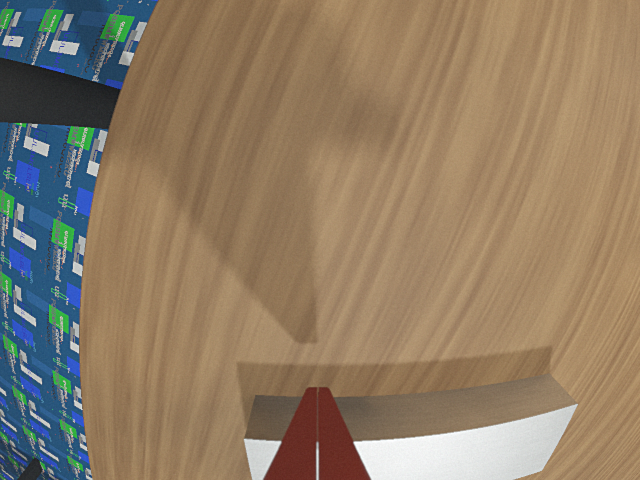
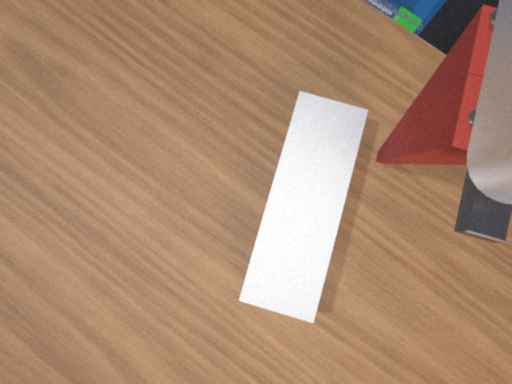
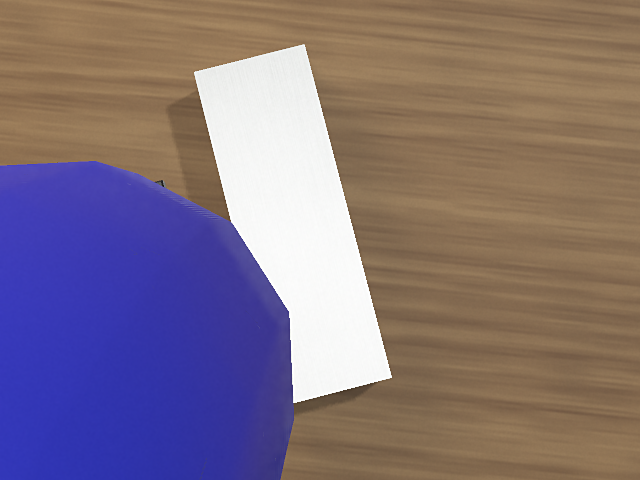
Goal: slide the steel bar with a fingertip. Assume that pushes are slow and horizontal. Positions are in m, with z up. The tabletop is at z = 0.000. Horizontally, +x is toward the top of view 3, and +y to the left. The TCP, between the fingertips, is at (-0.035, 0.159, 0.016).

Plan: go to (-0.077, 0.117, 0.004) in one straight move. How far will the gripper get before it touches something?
About 0.028 m
